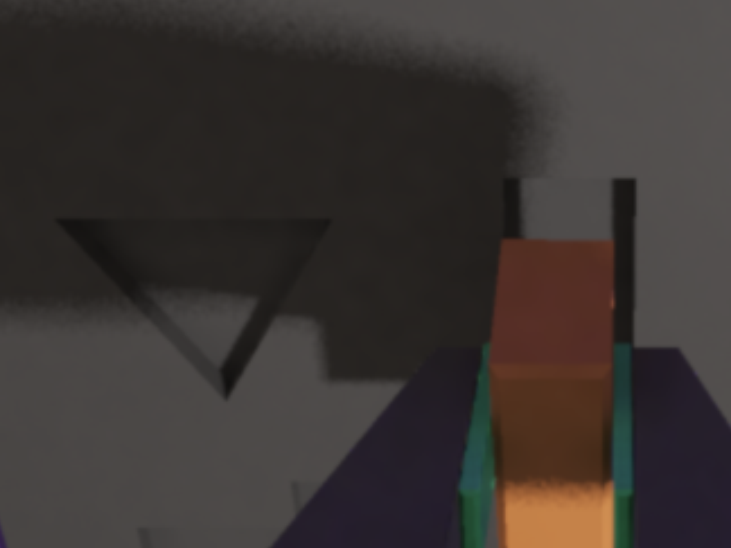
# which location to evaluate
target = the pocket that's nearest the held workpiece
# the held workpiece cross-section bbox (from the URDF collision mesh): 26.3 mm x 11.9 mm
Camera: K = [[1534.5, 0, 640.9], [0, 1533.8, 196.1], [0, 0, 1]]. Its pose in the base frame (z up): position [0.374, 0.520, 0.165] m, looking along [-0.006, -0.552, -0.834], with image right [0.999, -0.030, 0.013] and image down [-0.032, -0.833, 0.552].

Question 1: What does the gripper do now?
It's lined up and straight, so slide it straight in.
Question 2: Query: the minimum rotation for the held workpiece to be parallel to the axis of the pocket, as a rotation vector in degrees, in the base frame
[0, 0, 0]
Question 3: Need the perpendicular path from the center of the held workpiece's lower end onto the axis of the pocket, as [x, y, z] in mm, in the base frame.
[0.8, -0.8, 0.0]
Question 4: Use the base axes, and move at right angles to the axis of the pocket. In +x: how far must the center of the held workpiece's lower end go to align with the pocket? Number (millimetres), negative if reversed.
1
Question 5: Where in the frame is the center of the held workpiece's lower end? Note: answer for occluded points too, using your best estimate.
[560, 330]
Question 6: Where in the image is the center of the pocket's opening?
[569, 283]
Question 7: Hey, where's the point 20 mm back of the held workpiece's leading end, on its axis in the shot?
[553, 453]
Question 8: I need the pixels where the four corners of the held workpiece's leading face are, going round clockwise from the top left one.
[512, 241], [604, 241], [604, 412], [519, 412]
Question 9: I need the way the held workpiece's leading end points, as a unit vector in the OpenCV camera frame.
[-0.01, -0.55, 0.83]
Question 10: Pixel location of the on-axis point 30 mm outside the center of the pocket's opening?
[562, 461]
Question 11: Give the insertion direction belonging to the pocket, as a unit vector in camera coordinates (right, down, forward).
[-0.01, -0.55, 0.83]
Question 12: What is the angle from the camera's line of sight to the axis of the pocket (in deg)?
37 deg
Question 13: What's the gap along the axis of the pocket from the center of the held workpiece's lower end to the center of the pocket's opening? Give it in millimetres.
10 mm
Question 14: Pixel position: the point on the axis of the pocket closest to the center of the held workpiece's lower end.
[567, 335]
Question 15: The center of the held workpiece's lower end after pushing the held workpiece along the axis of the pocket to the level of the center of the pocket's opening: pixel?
[562, 278]
